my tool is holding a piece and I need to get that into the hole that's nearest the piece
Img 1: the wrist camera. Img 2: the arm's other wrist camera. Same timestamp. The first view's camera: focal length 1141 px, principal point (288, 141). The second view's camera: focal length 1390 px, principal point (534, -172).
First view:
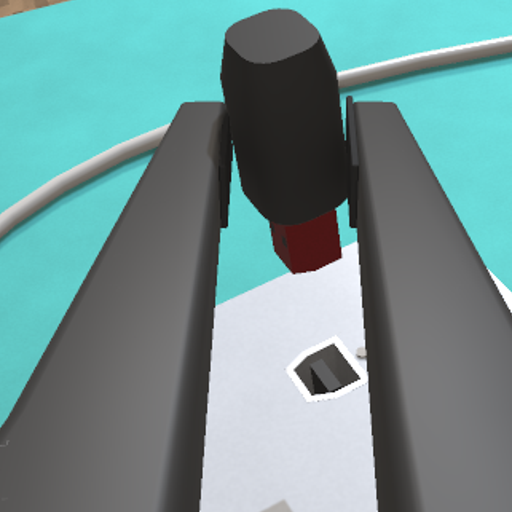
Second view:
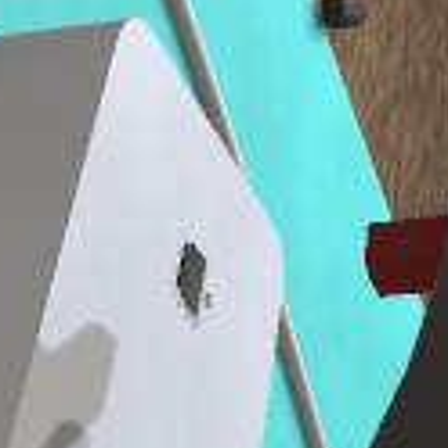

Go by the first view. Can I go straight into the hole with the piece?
Yes. It's lined up and straight, so guide it straight in.
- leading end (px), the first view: (306, 253)
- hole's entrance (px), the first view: (325, 371)
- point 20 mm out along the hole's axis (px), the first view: (310, 280)
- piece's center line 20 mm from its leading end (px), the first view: (288, 143)
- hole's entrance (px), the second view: (190, 276)
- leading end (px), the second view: (373, 256)
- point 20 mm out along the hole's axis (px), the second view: (333, 261)
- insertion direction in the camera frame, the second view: [-0.98, 0.14, 0.13]
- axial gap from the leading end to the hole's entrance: 25 mm
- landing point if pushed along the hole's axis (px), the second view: (190, 275)
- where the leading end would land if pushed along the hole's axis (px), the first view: (324, 371)
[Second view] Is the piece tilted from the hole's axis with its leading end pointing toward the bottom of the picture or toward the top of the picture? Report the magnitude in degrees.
0°
